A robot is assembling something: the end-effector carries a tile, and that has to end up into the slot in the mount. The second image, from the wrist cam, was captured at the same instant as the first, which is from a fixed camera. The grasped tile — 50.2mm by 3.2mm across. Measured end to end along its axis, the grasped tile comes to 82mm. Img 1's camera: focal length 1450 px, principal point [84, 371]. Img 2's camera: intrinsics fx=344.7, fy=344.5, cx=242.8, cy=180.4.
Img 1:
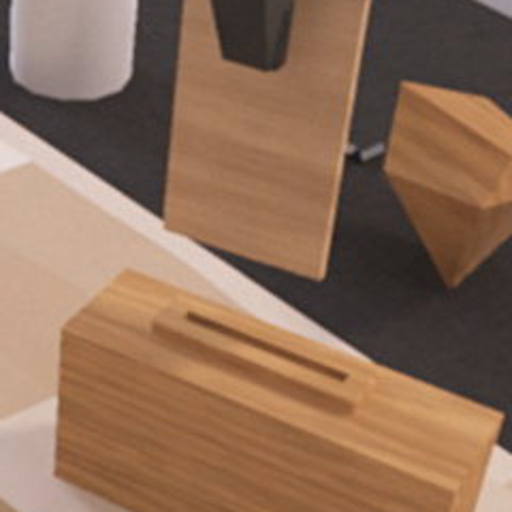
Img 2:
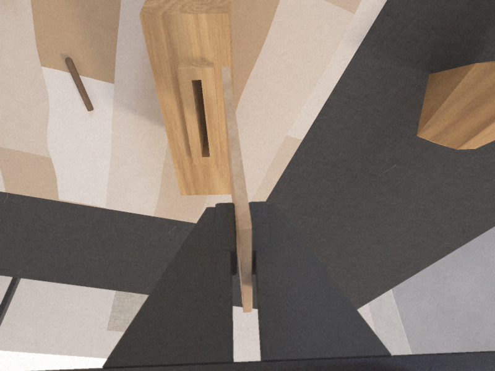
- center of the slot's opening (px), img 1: [263, 345]
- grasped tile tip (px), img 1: [241, 252]
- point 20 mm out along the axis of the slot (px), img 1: [272, 288]
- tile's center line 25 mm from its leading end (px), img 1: [251, 174]
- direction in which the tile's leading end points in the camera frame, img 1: [-0.05, 0.83, 0.55]
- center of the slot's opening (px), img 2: [201, 122]
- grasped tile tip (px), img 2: [228, 116]
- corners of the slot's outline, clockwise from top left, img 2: [191, 80], [201, 79], [210, 156], [202, 157]
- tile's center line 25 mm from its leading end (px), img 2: [232, 152]
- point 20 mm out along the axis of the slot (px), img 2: [199, 148]
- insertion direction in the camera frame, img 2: [-0.02, -0.75, 0.66]
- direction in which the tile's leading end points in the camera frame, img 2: [-0.10, -0.72, 0.69]
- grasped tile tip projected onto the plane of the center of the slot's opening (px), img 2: [228, 95]
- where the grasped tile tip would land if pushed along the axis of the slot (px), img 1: [234, 300]
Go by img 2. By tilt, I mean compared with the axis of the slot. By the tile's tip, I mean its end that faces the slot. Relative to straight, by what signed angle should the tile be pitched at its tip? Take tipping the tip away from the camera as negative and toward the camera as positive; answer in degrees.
+3°
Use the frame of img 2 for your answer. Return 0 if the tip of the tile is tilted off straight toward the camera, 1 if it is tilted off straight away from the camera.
1
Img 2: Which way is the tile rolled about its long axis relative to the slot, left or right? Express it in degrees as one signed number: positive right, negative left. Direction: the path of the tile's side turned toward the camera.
-1
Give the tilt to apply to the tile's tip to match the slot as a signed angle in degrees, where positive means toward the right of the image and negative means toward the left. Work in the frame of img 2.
+4°
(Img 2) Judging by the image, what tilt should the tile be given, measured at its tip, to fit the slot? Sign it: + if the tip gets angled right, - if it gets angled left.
4°
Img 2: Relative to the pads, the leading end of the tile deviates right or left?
left
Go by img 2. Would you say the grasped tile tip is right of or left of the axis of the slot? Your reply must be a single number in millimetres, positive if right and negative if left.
12.9
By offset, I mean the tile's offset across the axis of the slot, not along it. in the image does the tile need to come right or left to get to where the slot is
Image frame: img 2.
left
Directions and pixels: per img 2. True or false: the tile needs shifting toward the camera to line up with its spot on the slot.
False
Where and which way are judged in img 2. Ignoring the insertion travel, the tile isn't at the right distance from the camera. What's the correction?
Move it farther from the camera.
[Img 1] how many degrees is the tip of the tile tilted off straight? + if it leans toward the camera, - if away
+5°
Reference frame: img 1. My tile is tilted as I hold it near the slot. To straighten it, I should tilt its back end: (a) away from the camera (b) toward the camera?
b
